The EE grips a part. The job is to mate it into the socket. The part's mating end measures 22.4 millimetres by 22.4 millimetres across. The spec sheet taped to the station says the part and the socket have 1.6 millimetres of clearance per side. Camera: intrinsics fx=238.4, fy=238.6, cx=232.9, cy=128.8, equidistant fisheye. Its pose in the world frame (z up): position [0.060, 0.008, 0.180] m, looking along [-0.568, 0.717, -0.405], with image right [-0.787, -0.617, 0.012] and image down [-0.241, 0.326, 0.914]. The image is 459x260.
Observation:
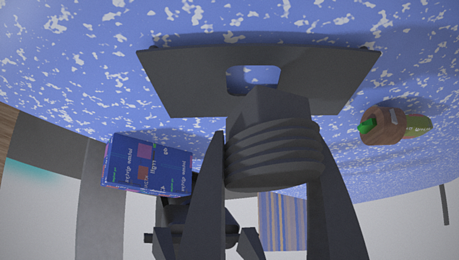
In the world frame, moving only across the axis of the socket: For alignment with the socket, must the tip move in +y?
yes
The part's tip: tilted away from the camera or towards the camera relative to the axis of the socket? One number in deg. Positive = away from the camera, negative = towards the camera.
-1
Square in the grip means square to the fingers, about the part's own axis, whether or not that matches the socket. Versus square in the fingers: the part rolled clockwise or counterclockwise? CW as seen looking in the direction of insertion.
clockwise
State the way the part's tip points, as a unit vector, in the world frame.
[0.00, -0.01, -1.00]
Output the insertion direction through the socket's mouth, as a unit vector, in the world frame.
[0.00, 0.00, -1.00]
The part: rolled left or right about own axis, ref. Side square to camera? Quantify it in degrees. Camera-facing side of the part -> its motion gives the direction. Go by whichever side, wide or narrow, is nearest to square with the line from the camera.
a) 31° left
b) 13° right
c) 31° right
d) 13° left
c
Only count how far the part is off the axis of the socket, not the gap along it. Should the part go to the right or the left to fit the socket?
It should go to the left.
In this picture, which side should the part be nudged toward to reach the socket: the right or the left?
It should be nudged toward the left.
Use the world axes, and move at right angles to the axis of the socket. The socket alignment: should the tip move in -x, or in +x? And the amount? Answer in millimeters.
3.6 mm +x
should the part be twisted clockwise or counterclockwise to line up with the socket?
counterclockwise
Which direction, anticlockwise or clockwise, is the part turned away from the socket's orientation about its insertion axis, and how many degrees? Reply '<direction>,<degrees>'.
clockwise,24
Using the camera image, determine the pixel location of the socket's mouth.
(252, 82)
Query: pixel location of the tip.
(263, 97)
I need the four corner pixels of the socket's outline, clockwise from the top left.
(224, 65), (283, 65), (275, 95), (227, 96)
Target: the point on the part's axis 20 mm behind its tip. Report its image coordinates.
(266, 137)
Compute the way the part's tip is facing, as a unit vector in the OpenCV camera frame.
[-0.01, -0.92, 0.40]
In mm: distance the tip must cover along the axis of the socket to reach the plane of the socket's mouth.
8.6 mm
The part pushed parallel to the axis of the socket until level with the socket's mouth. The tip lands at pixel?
(262, 82)
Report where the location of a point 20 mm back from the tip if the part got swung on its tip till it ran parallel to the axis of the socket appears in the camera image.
(266, 137)
